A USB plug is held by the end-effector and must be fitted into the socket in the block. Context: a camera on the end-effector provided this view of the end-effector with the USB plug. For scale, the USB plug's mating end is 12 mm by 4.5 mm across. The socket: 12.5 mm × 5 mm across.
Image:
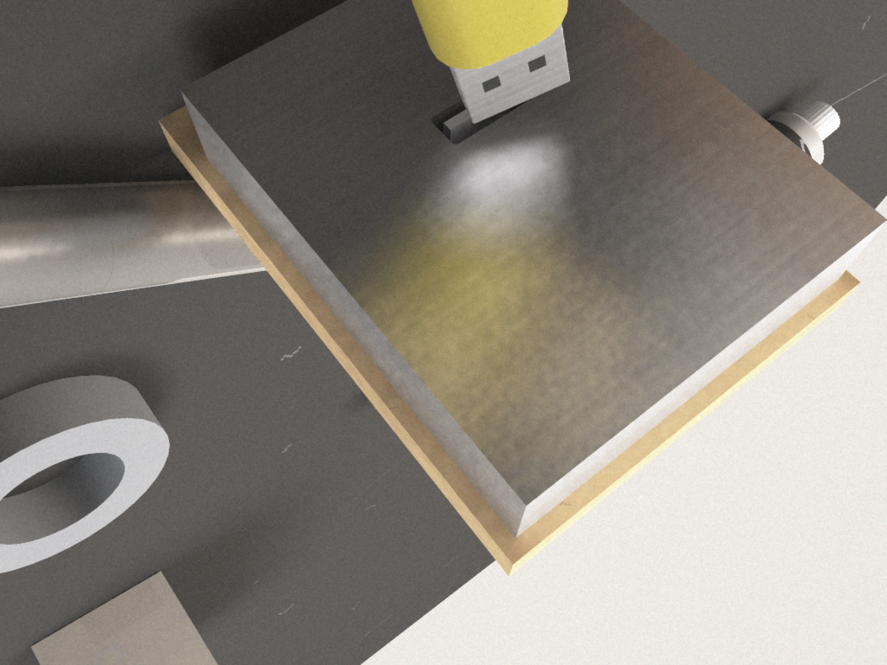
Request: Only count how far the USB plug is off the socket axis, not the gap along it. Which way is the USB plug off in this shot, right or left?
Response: It's off to the right.
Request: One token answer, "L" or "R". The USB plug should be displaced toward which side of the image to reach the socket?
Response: L
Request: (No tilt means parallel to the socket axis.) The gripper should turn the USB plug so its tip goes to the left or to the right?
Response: So the tip goes to the left.
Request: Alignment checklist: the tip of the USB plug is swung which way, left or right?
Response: right
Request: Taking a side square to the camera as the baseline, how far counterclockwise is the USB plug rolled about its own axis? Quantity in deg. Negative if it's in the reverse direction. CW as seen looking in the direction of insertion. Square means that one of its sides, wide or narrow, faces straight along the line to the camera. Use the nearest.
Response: +9
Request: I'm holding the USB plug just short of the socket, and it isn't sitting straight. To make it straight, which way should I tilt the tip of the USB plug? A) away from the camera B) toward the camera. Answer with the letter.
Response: B
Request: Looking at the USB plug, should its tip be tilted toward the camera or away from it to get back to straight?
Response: toward
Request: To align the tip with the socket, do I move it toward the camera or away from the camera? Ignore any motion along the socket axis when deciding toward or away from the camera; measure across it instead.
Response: Away
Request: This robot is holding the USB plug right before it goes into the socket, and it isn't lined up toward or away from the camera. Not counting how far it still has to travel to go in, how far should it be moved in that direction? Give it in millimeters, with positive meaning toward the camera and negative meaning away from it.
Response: -1 mm
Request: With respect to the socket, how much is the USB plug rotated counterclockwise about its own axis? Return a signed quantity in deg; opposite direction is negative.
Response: -19
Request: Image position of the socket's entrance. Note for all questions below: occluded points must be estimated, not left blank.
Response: (483, 107)
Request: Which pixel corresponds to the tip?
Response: (514, 88)
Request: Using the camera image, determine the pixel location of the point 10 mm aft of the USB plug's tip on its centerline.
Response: (500, 32)
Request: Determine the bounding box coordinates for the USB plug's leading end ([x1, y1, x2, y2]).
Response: [460, 52, 571, 125]
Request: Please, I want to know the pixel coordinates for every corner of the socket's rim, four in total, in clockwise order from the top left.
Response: (428, 119), (510, 70), (536, 95), (455, 145)
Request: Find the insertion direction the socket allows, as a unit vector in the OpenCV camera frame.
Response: [0.00, 0.45, 0.89]
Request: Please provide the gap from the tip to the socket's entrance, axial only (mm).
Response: 4
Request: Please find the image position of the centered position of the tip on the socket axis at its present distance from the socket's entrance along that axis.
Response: (484, 81)
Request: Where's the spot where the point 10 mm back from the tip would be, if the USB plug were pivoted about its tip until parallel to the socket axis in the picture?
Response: (522, 20)
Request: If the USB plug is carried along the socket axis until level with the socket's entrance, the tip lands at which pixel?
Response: (512, 114)
